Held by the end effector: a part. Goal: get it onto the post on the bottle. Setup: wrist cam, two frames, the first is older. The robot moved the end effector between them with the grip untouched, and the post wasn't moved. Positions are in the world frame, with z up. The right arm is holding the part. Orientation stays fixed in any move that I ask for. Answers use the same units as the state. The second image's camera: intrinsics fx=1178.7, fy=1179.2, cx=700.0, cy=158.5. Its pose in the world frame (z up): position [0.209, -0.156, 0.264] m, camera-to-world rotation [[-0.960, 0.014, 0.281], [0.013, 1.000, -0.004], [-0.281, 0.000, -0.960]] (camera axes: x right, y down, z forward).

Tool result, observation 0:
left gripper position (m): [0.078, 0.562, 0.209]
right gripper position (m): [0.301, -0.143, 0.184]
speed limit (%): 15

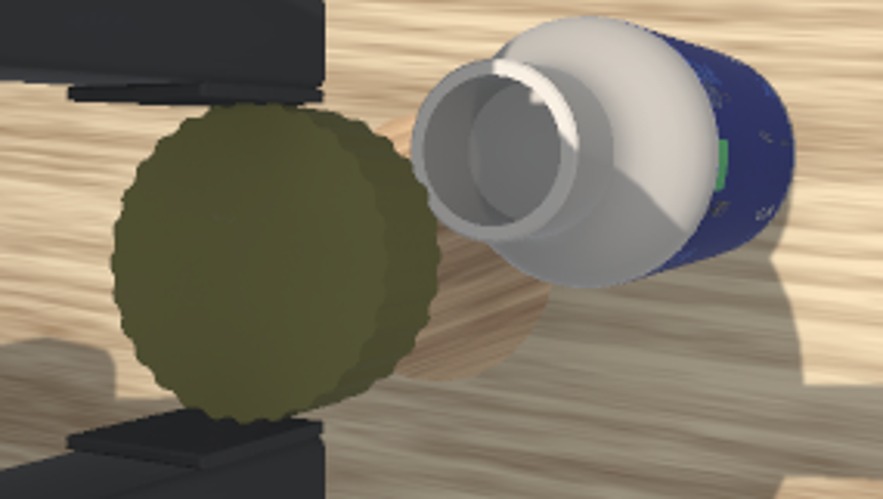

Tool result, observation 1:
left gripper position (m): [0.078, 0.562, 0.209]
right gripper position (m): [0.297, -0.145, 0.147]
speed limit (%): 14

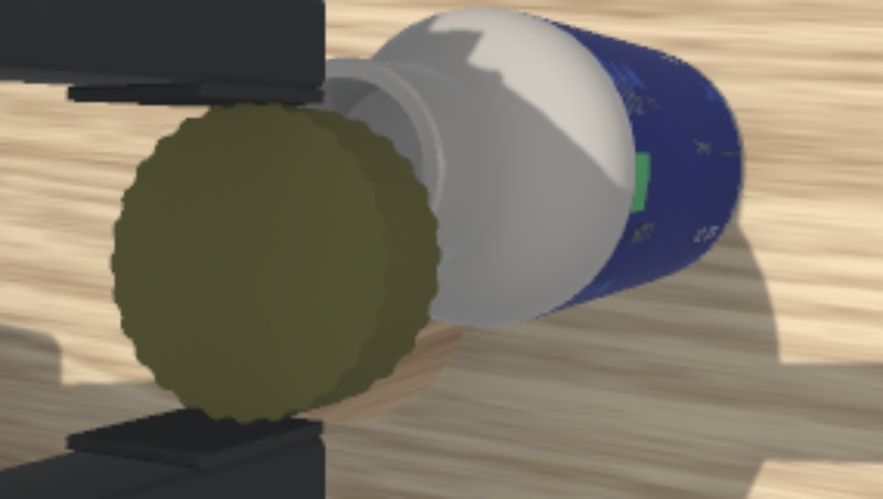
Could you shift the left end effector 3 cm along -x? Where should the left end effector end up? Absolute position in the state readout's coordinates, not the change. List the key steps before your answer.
Now at [0.078, 0.562, 0.209]
Move by [-0.030, 0.000, 0.000]
x: 0.078 - 0.030 = 0.048
y: 0.562 + 0.000 = 0.562
z: 0.209 + 0.000 = 0.209
Answer: [0.048, 0.562, 0.209]
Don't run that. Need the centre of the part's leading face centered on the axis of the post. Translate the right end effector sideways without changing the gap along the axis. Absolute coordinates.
[0.302, -0.156, 0.147]
